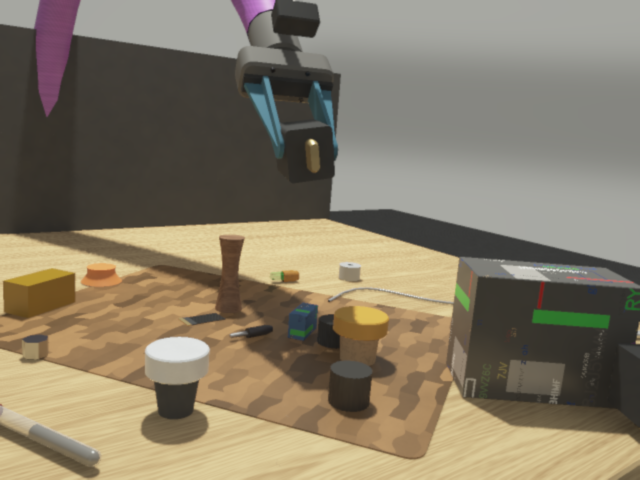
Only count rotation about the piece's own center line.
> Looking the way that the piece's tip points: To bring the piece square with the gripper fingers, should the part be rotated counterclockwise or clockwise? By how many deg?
10° counterclockwise
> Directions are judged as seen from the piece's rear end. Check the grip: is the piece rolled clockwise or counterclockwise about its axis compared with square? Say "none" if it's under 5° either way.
Clockwise
